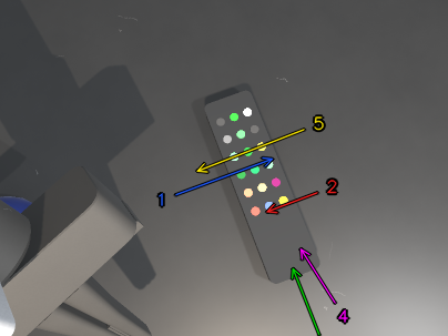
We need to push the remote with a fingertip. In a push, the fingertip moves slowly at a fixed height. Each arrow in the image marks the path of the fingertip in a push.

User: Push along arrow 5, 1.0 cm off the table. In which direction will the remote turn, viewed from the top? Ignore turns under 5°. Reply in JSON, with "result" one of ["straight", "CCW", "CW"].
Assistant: {"result": "CCW"}
